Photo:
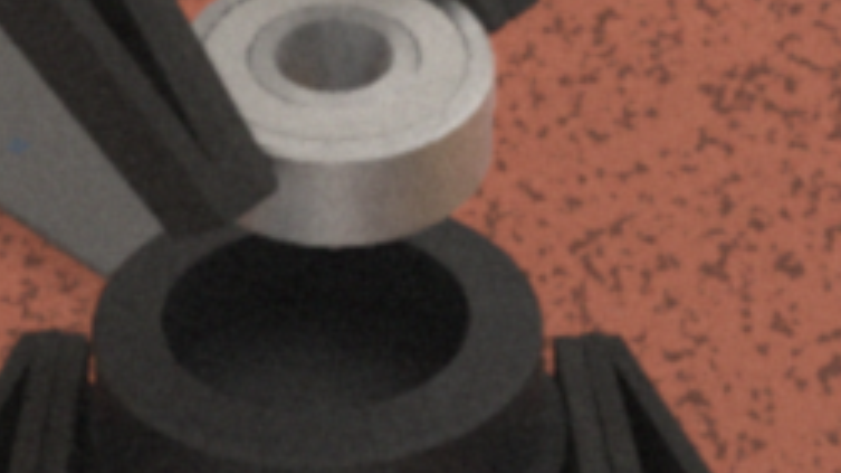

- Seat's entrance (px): [315, 313]
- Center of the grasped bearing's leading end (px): [335, 140]
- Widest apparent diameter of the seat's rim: 309 px
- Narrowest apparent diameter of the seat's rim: 186 px
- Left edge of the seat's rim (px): [160, 317]
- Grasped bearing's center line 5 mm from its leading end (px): [334, 76]
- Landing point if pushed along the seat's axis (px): [341, 312]
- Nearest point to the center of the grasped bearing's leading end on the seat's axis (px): [307, 141]

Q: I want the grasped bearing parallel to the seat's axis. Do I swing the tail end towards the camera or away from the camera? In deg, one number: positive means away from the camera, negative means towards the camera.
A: 7

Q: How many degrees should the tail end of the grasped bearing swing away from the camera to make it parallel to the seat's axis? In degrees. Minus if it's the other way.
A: 7
